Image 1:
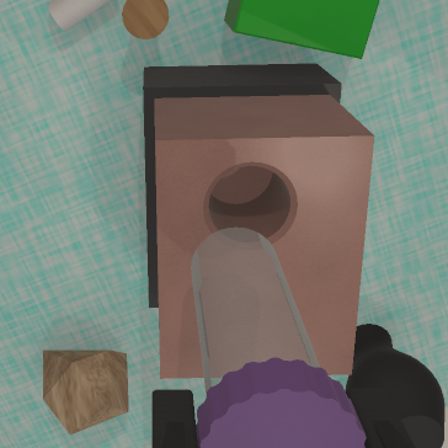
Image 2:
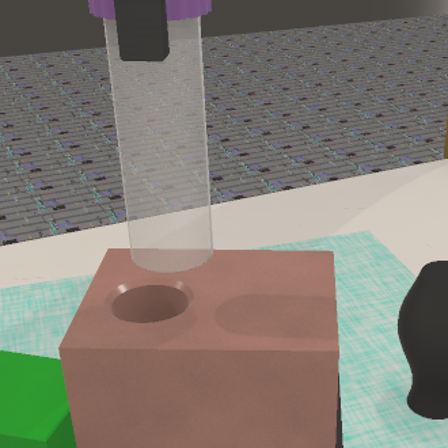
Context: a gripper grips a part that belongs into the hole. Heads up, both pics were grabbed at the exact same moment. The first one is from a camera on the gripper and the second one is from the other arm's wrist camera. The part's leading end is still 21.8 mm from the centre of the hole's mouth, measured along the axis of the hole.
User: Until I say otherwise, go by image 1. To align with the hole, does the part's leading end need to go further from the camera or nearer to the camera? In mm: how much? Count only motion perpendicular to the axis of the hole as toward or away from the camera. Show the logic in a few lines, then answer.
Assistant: Image 1: tip at (234, 266), hole at (250, 207)
Image 2: tip at (172, 255), hole at (149, 299)
Let g be the gap along the axis, d the offset away from image 1's camera, and s the offset to the right in image 1
s ≈ -10.4 mm
In image 1 it looks 15.5 mm out along the axis: 0.38 g + 0.92 d + 0.05 s = 15.5
In image 2 it looks 13.8 mm out along the axis: 0.86 g + 0.03 d + 0.51 s = 13.8
Solving: g = 21.9 mm, d = 8.4 mm
Final answer: Nearer, 8.4 mm

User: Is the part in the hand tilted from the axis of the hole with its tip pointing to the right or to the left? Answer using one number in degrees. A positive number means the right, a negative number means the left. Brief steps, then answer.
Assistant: Tip at (234, 266)
50 mm back along its center line: (255, 353)
If it were straight, that would be at (255, 353)
The difference has a component of 0.0 px to the right
At about 4.06 px/mm, that's 0.0 / 4.06 = 0.0 mm
Its back end leans asin(0.0 / 50) = 0° that way
Final answer: 0
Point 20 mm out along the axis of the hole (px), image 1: (258, 230)
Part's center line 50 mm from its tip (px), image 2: (160, 108)
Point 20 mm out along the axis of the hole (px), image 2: (144, 249)
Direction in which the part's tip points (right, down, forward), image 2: [-0.02, 0.86, 0.50]
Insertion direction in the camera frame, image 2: [-0.02, 0.86, 0.50]
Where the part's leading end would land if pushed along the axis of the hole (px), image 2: (177, 310)
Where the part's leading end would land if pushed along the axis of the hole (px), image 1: (227, 238)

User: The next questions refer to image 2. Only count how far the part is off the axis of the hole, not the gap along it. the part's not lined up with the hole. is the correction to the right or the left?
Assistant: to the left
